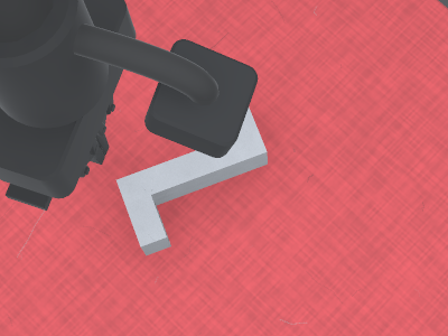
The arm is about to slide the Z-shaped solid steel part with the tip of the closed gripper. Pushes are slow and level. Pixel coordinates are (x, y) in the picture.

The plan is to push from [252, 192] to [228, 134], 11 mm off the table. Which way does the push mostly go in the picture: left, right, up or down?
up

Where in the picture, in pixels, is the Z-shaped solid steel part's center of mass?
[193, 171]

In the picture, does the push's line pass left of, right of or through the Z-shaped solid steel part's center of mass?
Right of it

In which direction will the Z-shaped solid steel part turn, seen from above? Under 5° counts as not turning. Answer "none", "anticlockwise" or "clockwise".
anticlockwise
